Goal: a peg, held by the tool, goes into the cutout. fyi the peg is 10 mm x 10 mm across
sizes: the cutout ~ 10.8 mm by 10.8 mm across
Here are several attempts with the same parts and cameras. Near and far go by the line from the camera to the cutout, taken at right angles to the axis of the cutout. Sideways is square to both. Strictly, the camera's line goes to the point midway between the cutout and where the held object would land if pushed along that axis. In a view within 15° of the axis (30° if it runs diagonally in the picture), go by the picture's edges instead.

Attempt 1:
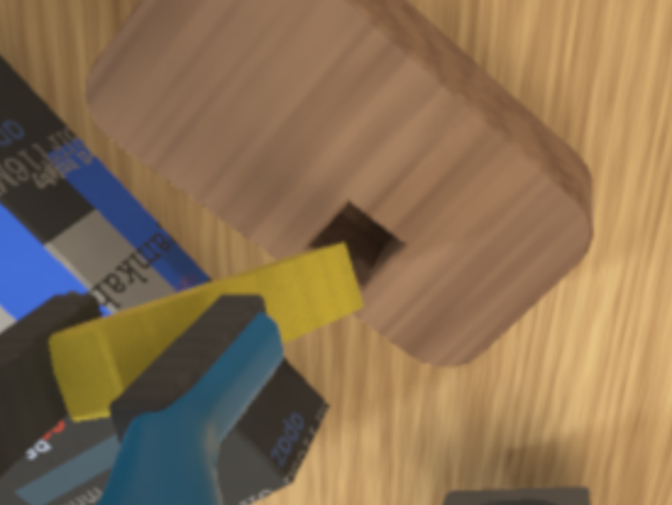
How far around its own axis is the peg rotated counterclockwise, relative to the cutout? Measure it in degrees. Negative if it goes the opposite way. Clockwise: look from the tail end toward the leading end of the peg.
-27
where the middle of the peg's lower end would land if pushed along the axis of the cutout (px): [346, 255]

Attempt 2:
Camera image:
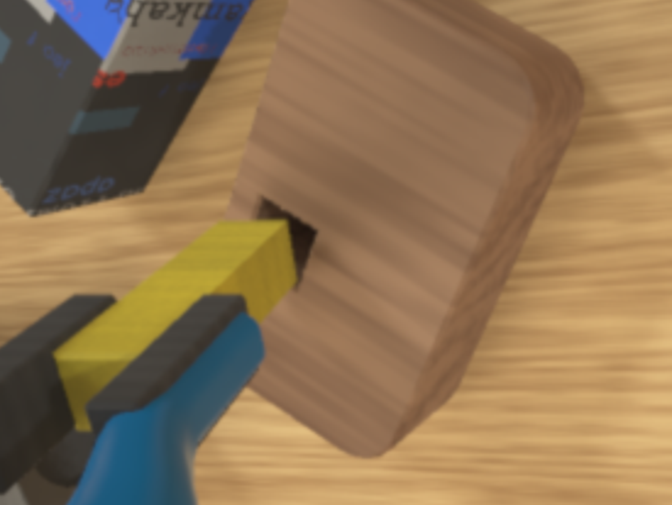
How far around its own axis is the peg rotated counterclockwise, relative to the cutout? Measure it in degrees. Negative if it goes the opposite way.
25
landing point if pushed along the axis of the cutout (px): [279, 243]

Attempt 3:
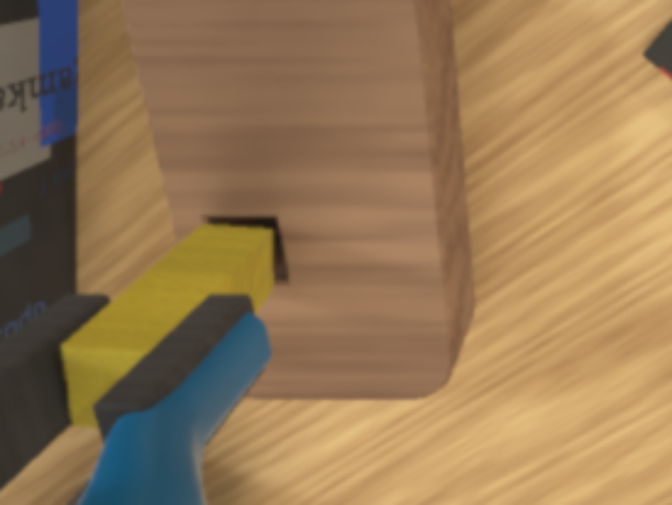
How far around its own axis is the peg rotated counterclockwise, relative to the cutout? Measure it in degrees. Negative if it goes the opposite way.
-7
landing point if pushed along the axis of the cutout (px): [246, 249]

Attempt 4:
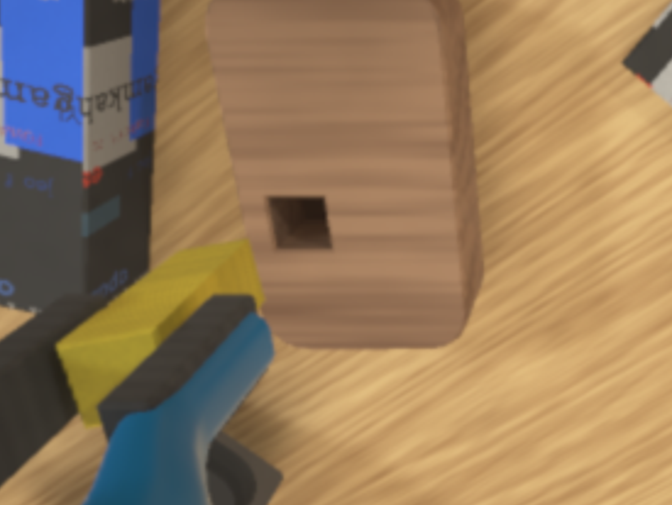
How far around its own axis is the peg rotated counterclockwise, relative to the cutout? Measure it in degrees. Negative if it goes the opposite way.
7
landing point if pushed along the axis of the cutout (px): [301, 202]

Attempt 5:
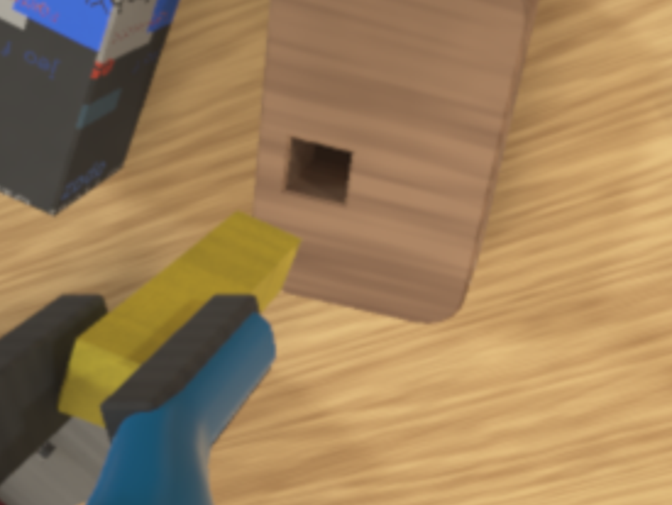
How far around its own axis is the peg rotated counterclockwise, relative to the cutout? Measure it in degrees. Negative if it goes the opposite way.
-12
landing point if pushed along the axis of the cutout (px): [319, 180]

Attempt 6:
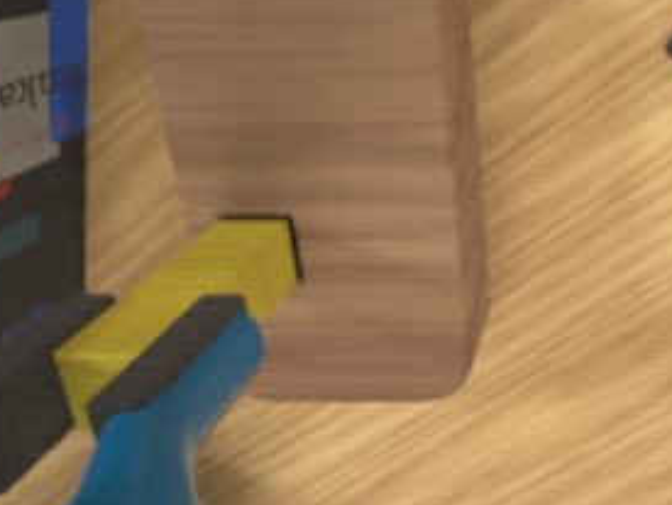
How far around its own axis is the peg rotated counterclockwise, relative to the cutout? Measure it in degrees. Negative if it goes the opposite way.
0
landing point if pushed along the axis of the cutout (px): [260, 249]

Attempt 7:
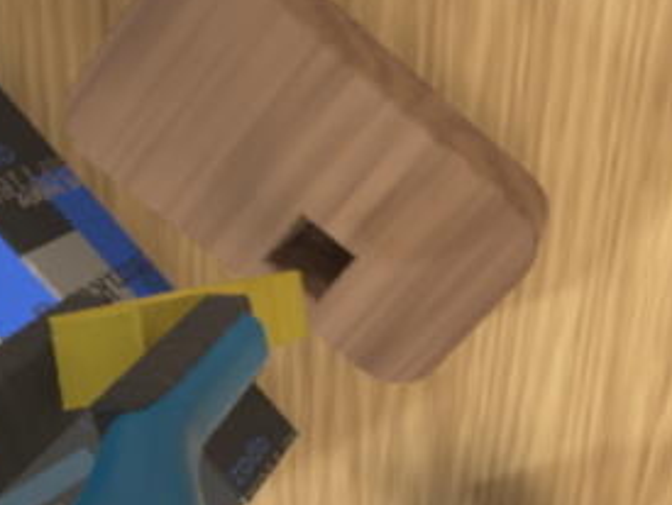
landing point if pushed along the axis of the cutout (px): [302, 278]

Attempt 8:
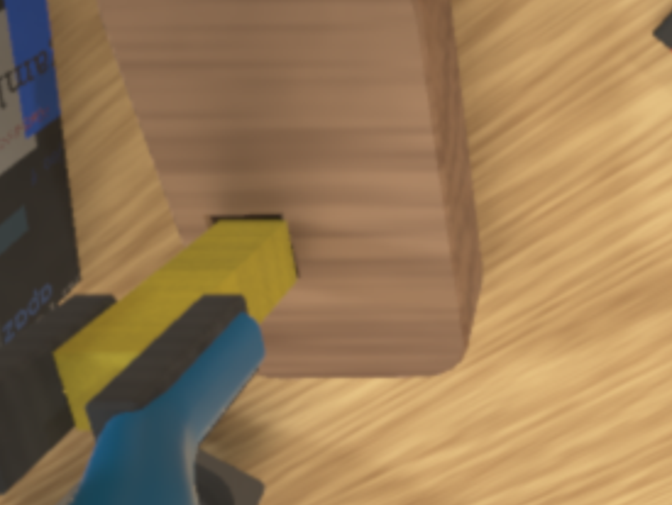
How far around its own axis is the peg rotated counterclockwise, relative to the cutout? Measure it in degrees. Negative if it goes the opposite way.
0
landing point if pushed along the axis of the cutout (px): [262, 246]
